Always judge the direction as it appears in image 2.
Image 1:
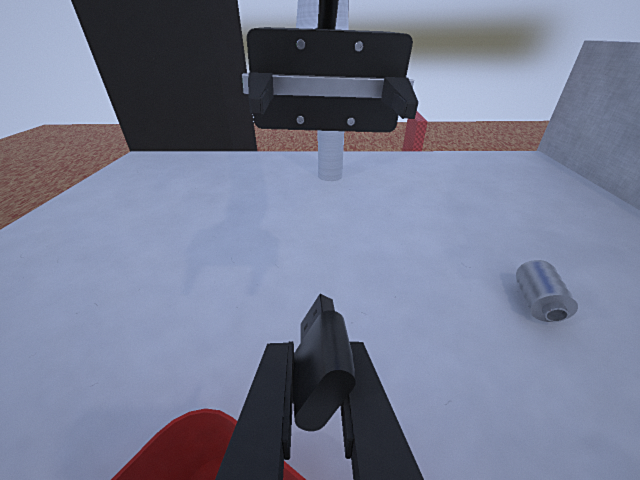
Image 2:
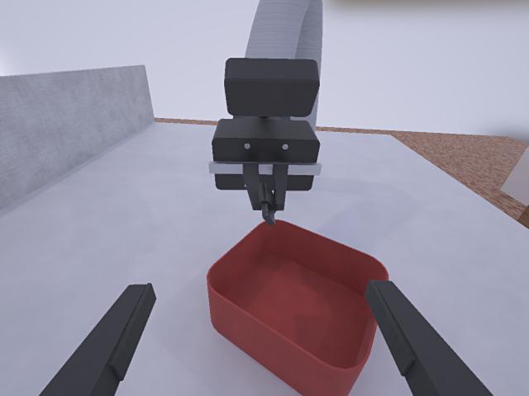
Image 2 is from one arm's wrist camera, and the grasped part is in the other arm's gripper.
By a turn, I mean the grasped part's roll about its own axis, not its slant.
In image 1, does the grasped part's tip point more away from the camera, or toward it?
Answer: Away

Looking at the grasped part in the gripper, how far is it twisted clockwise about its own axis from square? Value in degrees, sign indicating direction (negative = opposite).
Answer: -30
